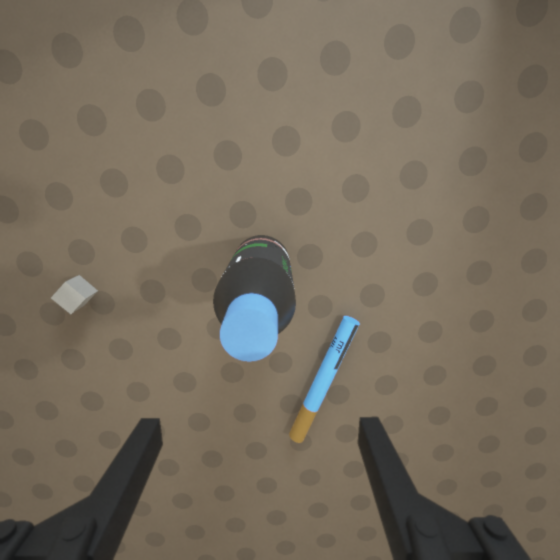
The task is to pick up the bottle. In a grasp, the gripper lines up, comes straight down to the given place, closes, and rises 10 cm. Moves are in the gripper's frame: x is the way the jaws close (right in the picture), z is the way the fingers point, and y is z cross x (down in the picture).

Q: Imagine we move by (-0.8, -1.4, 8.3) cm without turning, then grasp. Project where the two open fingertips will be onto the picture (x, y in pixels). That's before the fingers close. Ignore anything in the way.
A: (194, 303) and (311, 303)

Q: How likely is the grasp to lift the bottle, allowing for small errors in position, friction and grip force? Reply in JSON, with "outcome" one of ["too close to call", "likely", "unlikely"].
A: {"outcome": "likely"}
